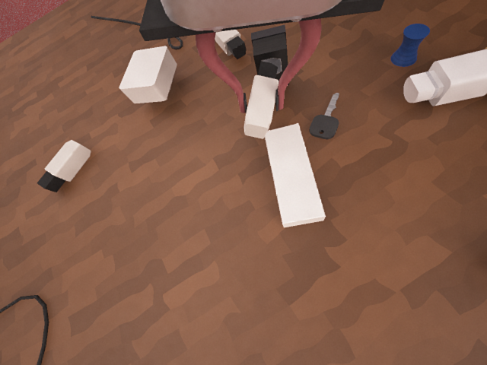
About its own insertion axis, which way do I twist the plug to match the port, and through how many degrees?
Counterclockwise, through 18 degrees.
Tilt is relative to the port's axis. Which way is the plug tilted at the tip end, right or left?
Right
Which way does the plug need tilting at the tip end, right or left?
Left
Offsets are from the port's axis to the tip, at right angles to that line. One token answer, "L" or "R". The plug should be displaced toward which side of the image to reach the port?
R
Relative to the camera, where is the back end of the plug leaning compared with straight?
Away from the camera
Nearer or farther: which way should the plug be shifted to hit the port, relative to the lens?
Farther
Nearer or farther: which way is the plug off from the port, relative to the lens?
Nearer
